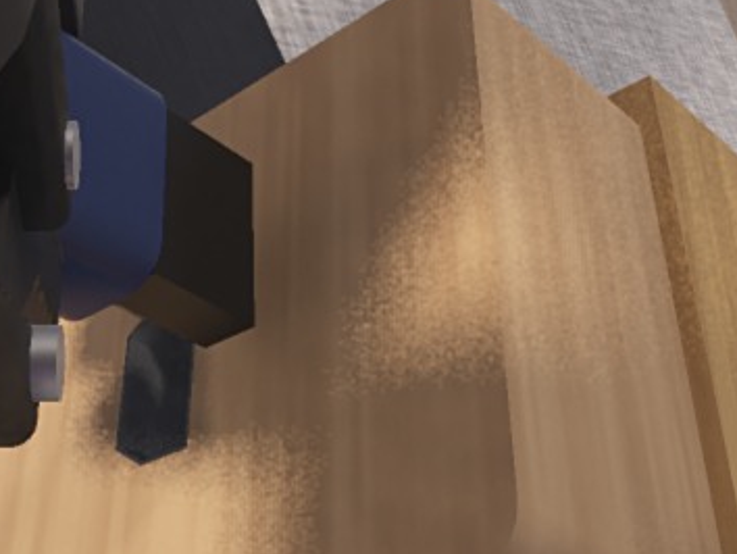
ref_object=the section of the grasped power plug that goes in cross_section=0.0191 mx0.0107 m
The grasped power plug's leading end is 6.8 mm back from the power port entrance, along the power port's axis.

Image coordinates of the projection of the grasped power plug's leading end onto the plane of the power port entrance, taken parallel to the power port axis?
(263, 288)
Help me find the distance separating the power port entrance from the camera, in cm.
13.9 cm
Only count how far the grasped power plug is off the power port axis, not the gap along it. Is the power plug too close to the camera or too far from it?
Too close
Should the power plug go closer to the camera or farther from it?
Farther
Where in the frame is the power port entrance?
(156, 376)
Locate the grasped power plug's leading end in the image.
(215, 261)
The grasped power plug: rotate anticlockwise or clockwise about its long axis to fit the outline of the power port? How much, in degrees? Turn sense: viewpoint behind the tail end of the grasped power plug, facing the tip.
clockwise, 1 deg
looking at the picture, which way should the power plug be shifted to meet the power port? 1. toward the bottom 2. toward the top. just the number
1
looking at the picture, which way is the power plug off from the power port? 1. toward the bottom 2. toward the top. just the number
2
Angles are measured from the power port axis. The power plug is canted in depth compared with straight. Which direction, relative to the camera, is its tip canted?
Away from the camera
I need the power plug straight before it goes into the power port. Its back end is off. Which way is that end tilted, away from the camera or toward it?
Toward the camera.
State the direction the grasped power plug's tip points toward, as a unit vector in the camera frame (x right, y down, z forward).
[0.69, 0.43, 0.58]
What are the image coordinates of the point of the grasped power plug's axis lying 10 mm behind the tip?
(145, 221)
